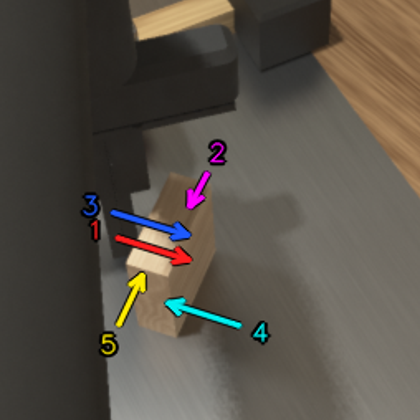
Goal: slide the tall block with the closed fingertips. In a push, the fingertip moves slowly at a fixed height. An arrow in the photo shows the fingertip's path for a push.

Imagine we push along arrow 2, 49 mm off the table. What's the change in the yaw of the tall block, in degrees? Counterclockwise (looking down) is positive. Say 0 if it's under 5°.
0
